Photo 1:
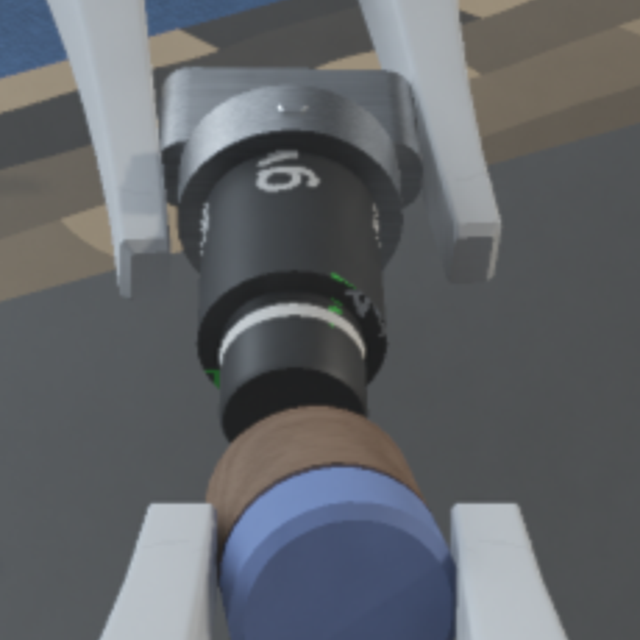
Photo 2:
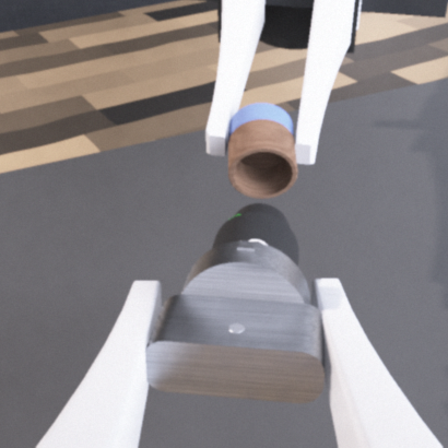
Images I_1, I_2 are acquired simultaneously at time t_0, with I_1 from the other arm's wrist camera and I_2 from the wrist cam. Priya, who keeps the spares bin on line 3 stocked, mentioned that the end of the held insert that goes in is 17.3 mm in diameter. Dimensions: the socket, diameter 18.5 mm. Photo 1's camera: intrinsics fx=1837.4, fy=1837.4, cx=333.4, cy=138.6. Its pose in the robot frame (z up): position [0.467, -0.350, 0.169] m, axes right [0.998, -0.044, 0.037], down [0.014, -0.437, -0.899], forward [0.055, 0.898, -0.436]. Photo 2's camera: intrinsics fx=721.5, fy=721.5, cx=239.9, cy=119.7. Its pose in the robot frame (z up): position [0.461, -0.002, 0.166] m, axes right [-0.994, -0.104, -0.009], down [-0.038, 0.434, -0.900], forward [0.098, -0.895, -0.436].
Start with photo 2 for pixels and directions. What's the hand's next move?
Tilt the held insert's tail end 6° right and 21° to the far side, pivoting on its leading end. Shift the held insert 1.7 mm right and 0.5 mm to the near side. Then push it straight in.
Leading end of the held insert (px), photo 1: [293, 420]
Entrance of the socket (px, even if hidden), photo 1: [309, 503]
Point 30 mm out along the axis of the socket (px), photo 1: [271, 394]
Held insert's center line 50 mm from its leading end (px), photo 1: [288, 167]
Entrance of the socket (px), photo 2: [263, 174]
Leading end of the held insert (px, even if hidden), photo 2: [260, 229]
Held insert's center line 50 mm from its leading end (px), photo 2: [241, 327]
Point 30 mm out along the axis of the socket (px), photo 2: [266, 246]
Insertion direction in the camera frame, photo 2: [-0.01, -0.61, 0.79]
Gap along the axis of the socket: 23.1 mm
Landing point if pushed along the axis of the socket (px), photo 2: [257, 175]
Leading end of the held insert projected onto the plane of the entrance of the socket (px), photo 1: [325, 507]
